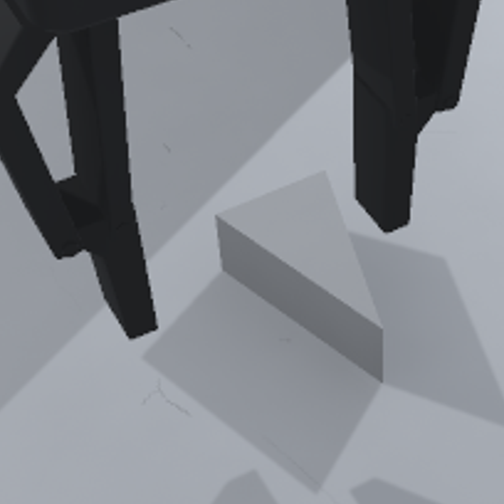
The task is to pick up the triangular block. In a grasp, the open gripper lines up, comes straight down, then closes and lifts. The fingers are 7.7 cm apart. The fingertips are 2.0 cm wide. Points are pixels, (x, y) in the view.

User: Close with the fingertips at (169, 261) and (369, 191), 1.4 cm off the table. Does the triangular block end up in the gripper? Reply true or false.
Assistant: true
